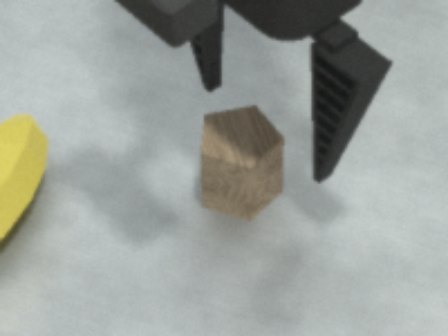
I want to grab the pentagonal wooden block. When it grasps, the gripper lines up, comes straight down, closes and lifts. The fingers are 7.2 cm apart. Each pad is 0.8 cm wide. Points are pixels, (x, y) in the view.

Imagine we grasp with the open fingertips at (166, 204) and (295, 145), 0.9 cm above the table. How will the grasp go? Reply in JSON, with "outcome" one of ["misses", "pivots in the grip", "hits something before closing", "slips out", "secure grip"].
{"outcome": "secure grip"}
